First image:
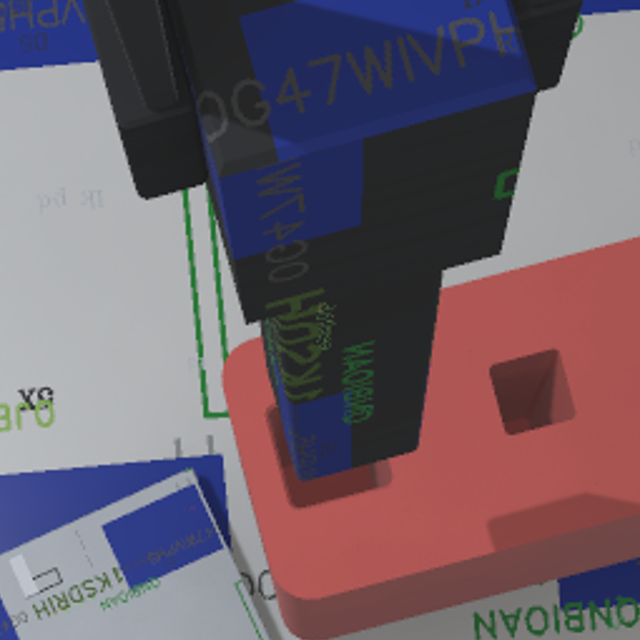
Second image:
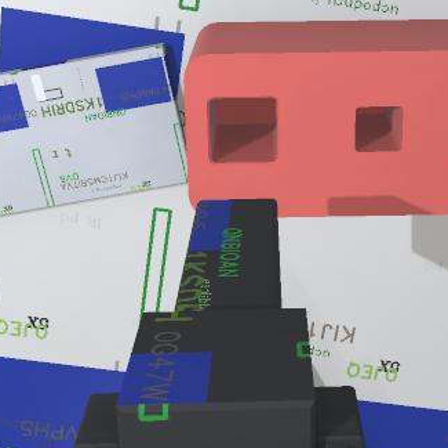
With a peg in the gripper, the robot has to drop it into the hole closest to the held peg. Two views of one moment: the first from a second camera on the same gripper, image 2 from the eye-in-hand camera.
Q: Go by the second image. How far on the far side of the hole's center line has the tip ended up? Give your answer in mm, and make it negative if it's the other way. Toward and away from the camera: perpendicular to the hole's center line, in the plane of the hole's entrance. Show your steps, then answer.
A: The second image: tip at x=238, y=235, hole at x=243, y=131
The first image: tip at x=342, y=408, hole at x=330, y=445
Let g be the gap along the axis, d the offset away from the second image's camera, and s the offset to the right in the second image
s ≈ 0.0 mm
In the second image it looks 35.9 mm out along the axis: 0.34 g + 0.94 d = 35.9
In the first image it looks 7.5 mm out along the axis: 0.33 g - 0.93 d + 0.17 s = 7.5
Solving: g = 64.6 mm, d = 14.8 mm
Final answer: 14.8
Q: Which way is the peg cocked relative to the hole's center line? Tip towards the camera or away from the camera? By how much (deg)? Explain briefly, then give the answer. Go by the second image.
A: Tip at x=238, y=235
50 mm back along its center line: x=232, y=310
If it were straight, that would be at x=233, y=317
The difference has a component of 7.1 px towards the camera
At about 3.11 px/mm, that's 7.1 / 3.11 = 2.3 mm
Its tail end leans asin(2.3 / 50) = 3° that way, so its tip points away from the camera
Final answer: away, 3 degrees
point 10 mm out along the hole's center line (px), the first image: x=330, y=432
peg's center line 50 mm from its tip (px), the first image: x=340, y=287
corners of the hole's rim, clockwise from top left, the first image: x=266, y=408, x=368, y=381, x=394, y=482, x=293, y=509
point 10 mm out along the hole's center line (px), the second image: x=243, y=139
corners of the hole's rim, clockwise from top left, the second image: x=208, y=99, x=277, y=98, x=278, y=162, x=210, y=163
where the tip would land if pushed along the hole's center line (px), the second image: x=242, y=164
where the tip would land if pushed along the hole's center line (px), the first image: x=341, y=499
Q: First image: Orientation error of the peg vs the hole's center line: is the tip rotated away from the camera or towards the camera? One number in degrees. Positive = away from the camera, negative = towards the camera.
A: -2
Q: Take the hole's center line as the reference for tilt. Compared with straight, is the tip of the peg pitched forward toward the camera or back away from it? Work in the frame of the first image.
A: The tip is pitched forward toward the camera.
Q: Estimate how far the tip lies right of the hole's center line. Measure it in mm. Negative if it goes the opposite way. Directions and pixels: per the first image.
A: 2.9
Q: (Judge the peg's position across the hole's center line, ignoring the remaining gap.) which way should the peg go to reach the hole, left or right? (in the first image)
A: left
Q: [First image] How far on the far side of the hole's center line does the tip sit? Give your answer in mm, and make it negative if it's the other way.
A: -14.7
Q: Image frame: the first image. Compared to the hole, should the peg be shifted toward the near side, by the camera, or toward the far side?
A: Toward the far side, 14.7 mm.
